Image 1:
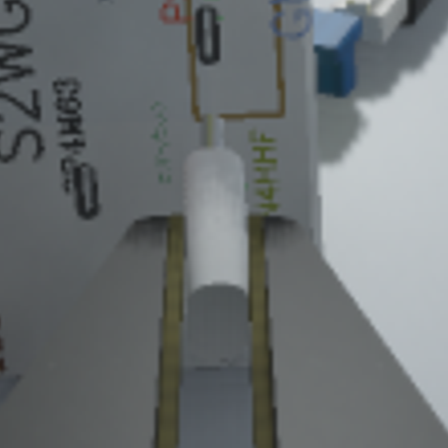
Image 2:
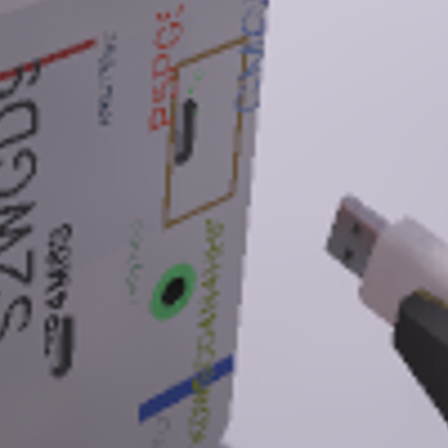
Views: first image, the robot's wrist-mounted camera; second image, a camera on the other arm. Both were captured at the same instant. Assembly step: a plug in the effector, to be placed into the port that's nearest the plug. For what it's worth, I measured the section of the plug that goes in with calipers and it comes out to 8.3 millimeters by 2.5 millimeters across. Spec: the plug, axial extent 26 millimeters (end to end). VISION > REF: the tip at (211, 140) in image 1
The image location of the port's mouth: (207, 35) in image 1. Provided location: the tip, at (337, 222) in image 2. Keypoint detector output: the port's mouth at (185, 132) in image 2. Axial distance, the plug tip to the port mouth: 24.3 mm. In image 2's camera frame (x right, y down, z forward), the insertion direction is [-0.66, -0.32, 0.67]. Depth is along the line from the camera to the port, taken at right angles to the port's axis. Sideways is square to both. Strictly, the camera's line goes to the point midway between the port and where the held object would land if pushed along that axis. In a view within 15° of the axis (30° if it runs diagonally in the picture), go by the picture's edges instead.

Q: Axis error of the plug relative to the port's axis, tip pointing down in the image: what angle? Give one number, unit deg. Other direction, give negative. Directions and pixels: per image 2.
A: -7

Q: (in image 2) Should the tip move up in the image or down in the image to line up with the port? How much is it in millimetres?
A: 0 mm

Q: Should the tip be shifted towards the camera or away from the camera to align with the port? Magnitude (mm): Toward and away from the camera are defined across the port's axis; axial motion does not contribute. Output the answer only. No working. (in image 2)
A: towards, 1 mm

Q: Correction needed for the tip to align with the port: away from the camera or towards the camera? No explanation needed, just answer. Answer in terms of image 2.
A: towards

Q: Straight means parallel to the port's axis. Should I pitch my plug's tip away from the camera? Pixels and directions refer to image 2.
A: Yes.

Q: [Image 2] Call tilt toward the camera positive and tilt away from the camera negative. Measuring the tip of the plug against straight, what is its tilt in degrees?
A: +7°
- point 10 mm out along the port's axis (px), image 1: (206, 73)
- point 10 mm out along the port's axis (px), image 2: (243, 166)
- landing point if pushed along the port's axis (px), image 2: (188, 135)
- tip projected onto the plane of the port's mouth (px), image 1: (212, 39)
